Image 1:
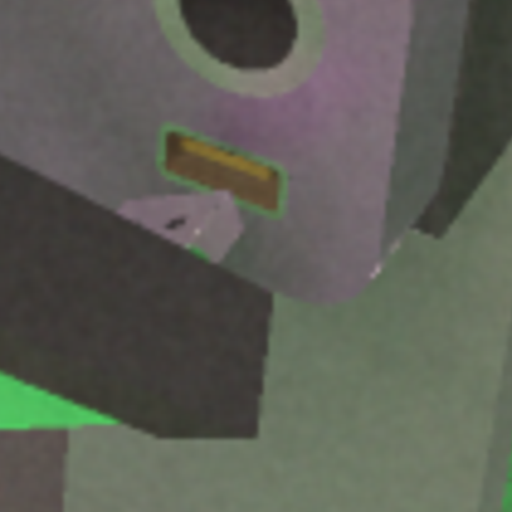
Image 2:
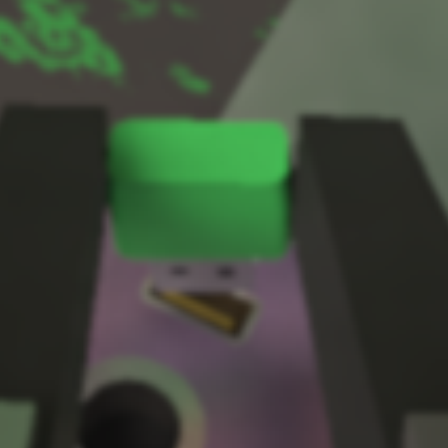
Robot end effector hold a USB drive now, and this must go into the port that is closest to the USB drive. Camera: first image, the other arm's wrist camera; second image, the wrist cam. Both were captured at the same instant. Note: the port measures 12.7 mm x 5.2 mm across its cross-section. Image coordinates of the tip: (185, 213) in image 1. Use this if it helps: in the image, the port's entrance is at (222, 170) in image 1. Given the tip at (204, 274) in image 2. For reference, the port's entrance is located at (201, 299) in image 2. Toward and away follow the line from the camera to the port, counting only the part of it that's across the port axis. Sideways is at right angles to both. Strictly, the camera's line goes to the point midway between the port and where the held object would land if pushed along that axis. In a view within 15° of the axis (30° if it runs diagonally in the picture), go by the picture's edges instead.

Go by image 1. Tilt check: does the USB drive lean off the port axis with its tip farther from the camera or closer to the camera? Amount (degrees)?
farther, 3 degrees

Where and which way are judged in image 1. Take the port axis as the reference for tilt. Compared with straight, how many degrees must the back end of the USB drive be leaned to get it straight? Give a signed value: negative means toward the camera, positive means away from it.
+3°

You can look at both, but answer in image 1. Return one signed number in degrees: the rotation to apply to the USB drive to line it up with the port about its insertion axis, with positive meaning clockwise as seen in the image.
26

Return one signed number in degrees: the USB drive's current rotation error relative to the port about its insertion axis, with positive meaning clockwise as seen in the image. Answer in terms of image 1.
-26

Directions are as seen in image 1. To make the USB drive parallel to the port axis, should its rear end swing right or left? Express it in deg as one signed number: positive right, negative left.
-2

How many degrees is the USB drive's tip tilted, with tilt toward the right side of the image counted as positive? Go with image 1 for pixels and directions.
-2°

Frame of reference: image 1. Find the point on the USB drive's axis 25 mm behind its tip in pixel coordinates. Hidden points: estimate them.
(71, 362)

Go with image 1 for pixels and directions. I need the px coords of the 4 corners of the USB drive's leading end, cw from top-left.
(125, 198), (230, 188), (246, 228), (140, 238)

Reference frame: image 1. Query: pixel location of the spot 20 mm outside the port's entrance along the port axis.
(125, 281)

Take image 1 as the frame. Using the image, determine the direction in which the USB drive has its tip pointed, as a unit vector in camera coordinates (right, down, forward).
[0.41, -0.42, 0.81]

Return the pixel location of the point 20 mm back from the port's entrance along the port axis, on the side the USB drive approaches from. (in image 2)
(209, 231)

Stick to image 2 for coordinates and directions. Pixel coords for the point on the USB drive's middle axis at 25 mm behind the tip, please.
(199, 175)

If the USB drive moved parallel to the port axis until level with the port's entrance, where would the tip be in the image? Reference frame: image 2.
(202, 299)

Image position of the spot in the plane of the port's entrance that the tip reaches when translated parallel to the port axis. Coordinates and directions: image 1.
(221, 171)

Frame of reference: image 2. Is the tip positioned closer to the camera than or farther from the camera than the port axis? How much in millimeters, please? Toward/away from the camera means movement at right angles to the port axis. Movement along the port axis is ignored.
farther, 0.1 mm
